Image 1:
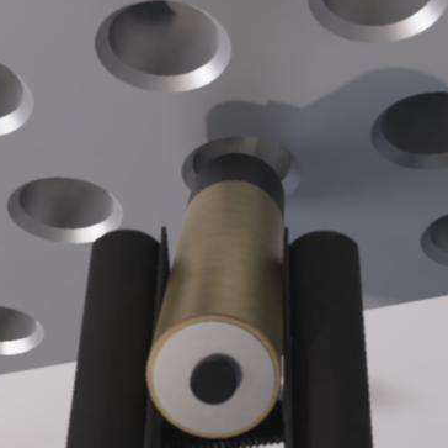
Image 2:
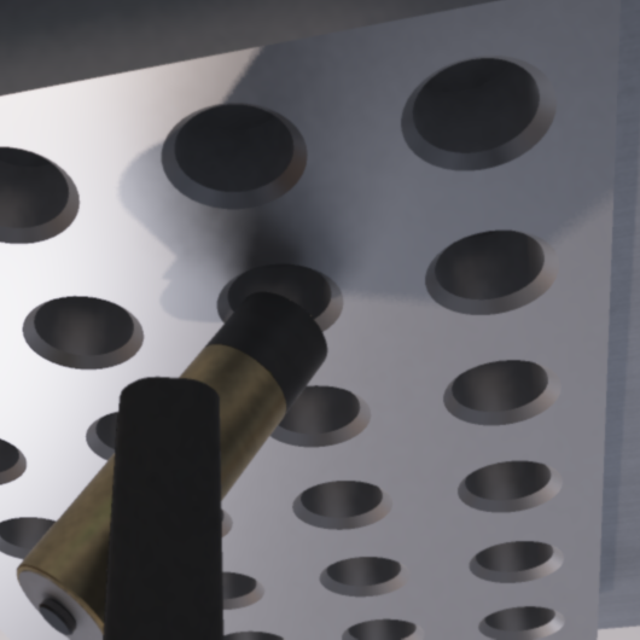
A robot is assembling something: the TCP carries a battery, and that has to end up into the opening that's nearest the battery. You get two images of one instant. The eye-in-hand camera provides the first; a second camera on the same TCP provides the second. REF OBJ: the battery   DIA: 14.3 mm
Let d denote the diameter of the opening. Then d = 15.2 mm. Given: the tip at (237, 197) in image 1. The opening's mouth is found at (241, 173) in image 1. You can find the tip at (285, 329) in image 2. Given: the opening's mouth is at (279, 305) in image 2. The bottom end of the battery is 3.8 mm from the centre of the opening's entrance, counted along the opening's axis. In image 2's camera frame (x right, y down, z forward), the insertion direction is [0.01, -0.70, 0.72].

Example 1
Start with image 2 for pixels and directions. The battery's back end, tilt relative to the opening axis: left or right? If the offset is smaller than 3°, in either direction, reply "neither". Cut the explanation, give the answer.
Left
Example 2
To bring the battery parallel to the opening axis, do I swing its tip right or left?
Left
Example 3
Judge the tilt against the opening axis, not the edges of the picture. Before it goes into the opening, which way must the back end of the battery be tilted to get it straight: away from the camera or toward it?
The back end must be tilted 5° away from the camera.
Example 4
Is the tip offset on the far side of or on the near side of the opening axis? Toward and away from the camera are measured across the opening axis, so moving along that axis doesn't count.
Far side
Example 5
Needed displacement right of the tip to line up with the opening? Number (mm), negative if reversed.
-0.6
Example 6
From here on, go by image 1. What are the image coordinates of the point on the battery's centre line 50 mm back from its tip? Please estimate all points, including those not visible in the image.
(213, 378)
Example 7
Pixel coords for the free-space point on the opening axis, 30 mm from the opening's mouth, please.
(238, 359)
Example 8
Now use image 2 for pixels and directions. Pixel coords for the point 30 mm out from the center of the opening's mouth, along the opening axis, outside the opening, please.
(290, 494)
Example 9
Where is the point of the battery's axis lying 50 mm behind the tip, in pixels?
(61, 612)
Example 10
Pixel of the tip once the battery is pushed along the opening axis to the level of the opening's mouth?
(283, 308)
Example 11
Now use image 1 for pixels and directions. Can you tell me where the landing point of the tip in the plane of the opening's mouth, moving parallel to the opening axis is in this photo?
(238, 176)
